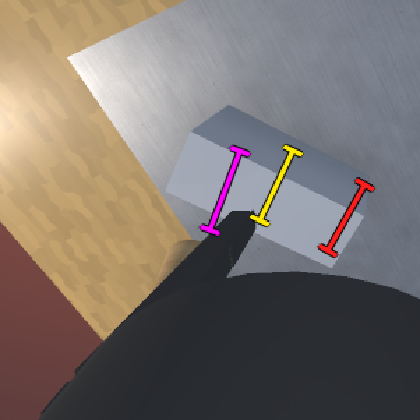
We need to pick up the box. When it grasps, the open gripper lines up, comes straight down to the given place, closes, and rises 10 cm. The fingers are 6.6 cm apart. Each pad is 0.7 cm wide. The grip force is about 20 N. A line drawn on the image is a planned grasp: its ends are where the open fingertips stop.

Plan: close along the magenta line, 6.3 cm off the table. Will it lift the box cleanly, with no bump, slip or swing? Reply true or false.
false
